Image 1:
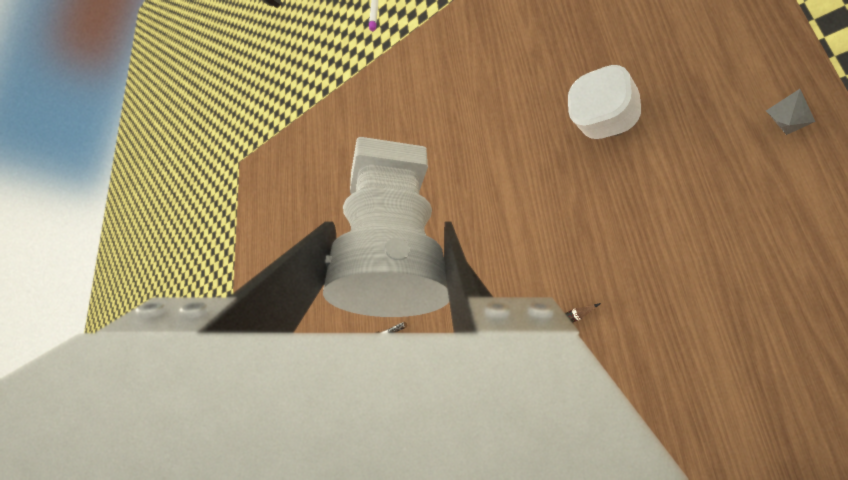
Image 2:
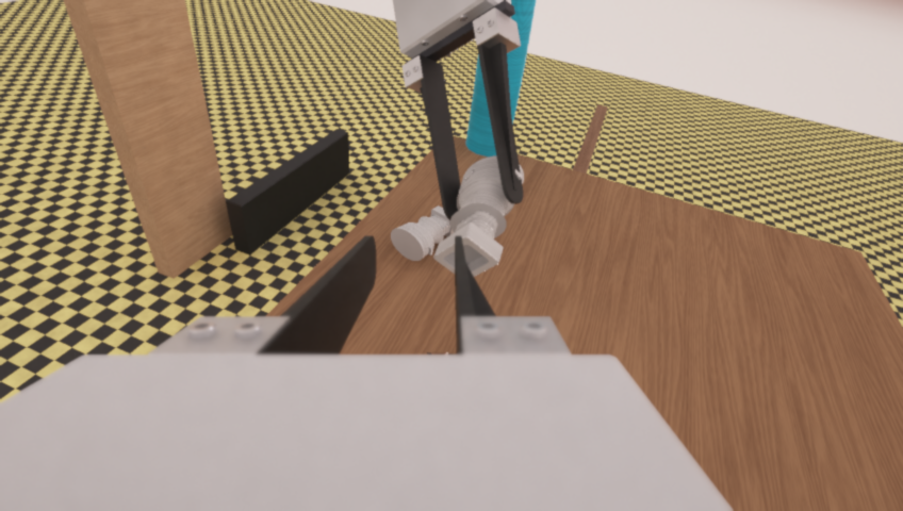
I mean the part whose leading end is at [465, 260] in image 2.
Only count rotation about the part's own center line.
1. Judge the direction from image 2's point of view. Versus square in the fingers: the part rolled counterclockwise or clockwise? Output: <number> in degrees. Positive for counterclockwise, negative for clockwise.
14.1
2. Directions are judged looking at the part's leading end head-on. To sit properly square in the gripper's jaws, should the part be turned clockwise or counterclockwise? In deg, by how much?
14.1 degrees clockwise
